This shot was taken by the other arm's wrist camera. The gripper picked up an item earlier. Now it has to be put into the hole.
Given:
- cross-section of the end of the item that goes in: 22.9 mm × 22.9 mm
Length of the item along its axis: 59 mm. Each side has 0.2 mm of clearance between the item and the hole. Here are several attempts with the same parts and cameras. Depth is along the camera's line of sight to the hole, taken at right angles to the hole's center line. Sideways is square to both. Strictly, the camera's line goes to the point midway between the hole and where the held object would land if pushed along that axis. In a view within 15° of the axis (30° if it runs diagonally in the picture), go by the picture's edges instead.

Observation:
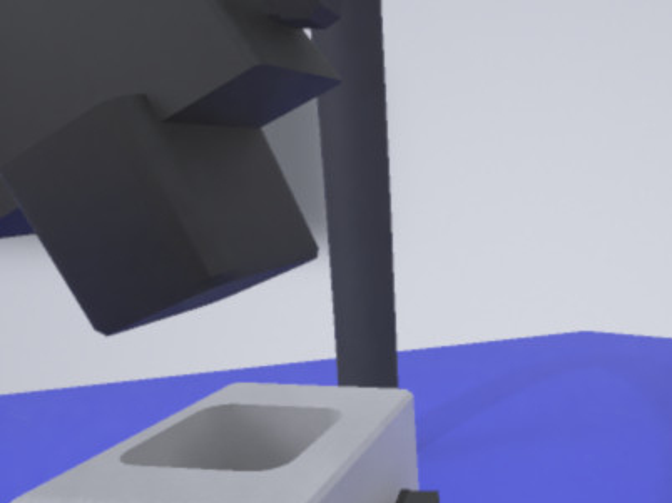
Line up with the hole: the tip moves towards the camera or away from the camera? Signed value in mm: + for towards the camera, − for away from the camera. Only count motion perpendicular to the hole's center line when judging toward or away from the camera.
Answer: 0
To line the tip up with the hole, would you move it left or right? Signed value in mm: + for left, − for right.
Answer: 0
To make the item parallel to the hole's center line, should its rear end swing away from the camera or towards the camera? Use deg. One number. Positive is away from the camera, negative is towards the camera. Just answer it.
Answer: -12

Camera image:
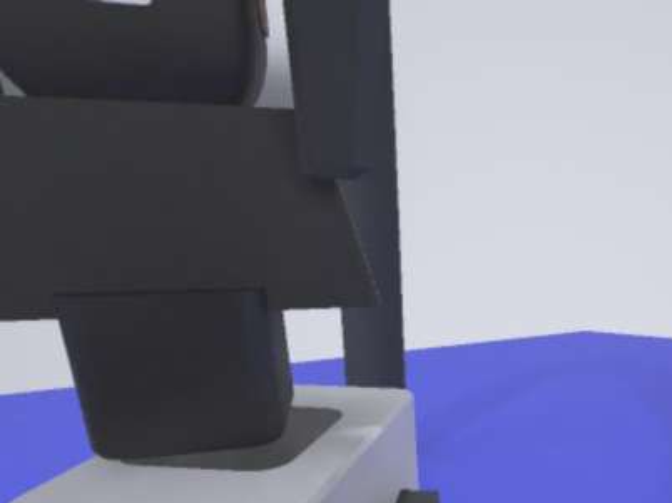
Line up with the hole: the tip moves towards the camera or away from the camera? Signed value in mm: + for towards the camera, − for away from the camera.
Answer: 3
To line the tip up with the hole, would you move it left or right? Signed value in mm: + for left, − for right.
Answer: -4
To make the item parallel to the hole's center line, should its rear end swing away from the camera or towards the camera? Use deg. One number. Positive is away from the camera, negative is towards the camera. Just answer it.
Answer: 0
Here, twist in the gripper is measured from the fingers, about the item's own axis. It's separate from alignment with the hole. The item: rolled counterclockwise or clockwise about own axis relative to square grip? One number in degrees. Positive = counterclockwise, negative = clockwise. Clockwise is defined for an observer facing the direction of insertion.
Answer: 22

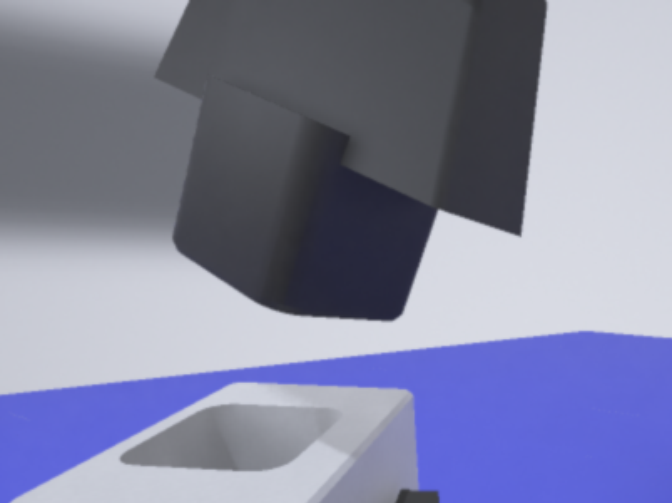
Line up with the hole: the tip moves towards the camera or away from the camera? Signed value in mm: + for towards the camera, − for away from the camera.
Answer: -4
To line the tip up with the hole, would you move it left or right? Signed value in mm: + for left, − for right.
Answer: 9

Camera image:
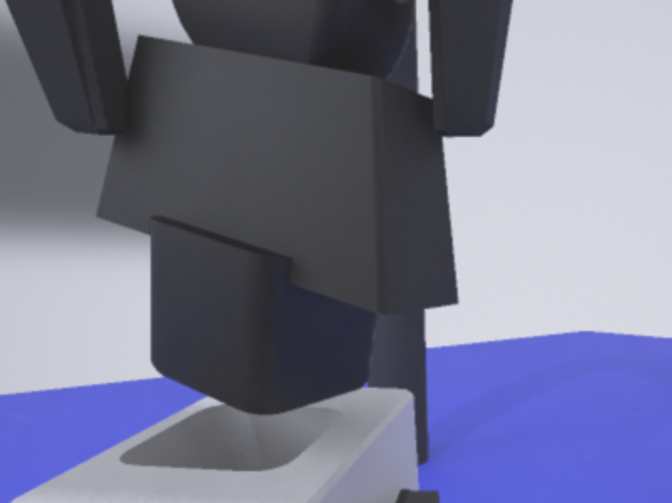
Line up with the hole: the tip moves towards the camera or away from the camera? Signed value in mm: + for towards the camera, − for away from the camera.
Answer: 3
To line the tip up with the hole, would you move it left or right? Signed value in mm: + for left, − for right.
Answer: 4
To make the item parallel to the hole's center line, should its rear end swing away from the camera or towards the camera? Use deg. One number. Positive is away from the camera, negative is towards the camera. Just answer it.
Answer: 6
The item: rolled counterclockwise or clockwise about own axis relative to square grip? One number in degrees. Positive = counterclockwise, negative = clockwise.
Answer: -19

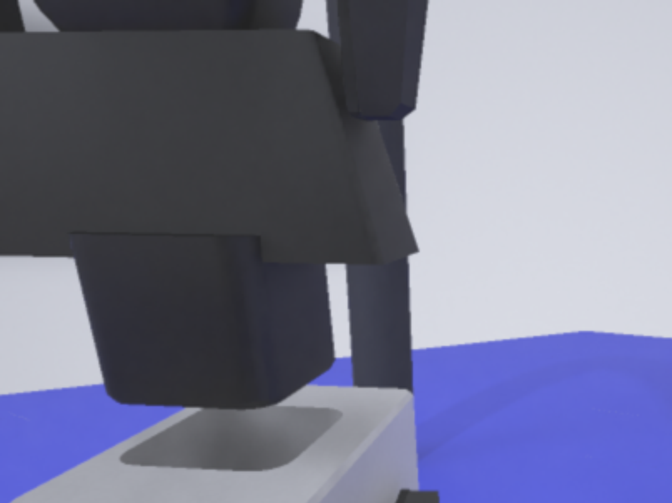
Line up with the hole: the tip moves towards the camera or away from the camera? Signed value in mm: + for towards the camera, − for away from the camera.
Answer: 0
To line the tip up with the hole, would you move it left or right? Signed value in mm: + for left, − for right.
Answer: 0
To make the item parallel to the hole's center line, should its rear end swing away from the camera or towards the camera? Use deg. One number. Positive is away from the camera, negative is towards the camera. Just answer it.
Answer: 0
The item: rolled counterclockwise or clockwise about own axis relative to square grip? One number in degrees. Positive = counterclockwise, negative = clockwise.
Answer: 0

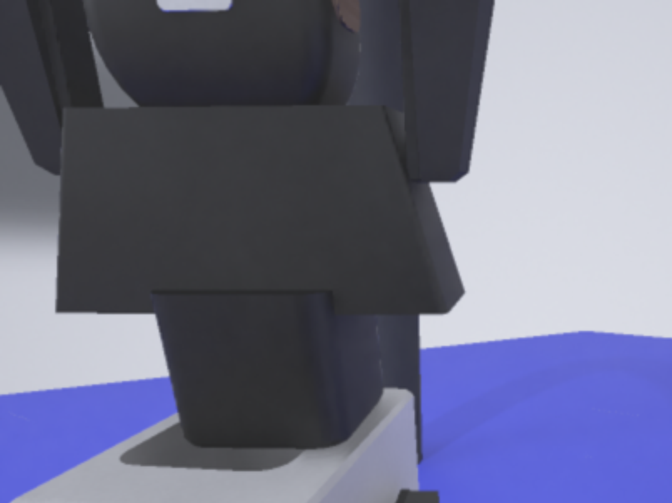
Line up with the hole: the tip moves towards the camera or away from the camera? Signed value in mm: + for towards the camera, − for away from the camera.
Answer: 1
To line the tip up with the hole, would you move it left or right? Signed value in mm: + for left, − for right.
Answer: 7
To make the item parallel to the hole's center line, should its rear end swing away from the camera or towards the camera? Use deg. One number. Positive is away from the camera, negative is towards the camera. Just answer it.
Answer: 1
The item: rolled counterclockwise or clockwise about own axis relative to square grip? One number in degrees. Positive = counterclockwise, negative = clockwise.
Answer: 3
